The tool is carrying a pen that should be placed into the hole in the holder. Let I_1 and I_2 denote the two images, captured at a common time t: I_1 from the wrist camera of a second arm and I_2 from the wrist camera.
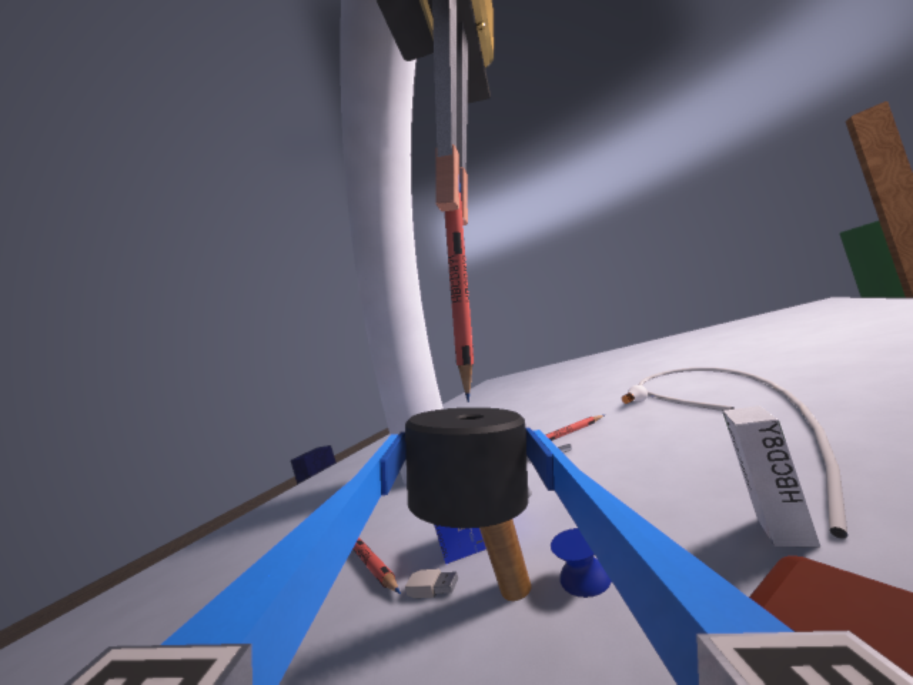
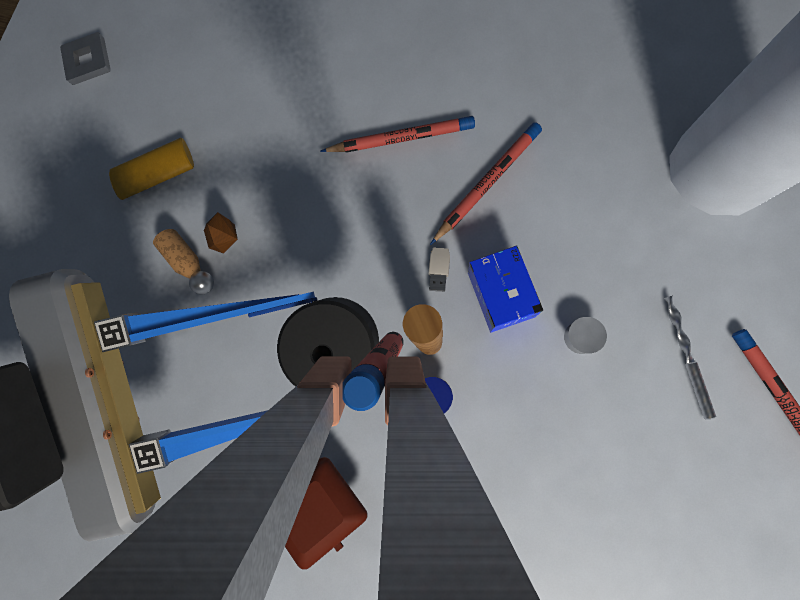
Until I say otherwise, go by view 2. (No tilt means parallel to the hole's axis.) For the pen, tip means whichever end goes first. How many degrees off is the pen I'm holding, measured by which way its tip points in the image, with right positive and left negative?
2°

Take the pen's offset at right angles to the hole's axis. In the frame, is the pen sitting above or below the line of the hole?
Above

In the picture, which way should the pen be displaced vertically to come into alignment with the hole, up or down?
Down

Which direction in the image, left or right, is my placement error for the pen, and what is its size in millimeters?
Right, 38.2 mm

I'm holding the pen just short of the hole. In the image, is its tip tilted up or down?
Down
